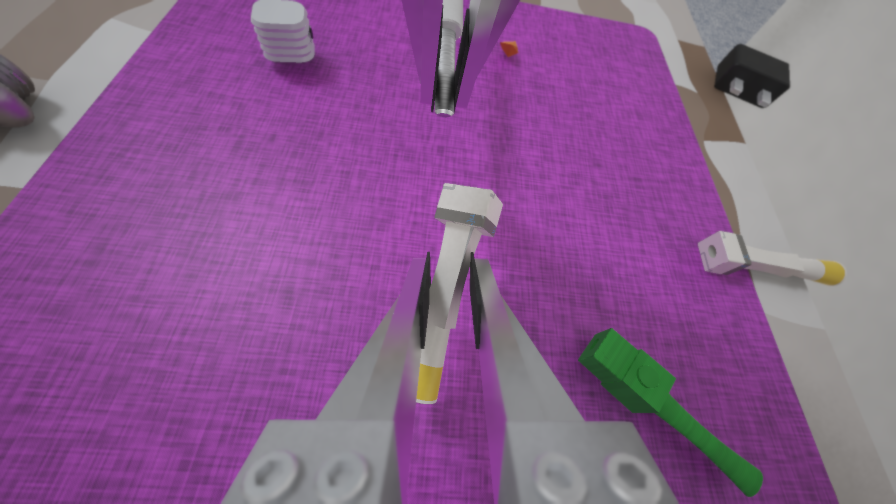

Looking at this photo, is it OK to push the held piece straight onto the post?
Not yet. Tilt the held piece's rear end 15.0° to the right and 15.2° toward the viewer, pivoting on its leading end. Roll it 29.0° clockwise, as seen from its rear end. Shift the held piece 11.6 mm to the left and 5.5 mm toward the viewer. Then push it straight on.
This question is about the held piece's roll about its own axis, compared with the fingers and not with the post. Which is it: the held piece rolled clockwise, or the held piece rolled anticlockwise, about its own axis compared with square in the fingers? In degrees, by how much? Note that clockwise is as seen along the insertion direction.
anticlockwise, 23.9°
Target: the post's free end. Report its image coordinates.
(444, 115)
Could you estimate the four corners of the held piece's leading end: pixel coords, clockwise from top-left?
(443, 182), (492, 189), (503, 204), (458, 196)
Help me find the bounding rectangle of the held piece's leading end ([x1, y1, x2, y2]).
[443, 182, 503, 204]
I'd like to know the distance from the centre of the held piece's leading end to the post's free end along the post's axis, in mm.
30.5 mm
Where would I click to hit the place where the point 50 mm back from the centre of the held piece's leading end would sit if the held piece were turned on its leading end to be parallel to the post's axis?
(474, 336)
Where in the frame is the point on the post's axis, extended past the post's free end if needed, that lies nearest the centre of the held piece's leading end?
(441, 185)
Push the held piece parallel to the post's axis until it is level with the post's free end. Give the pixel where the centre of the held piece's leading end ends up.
(473, 125)
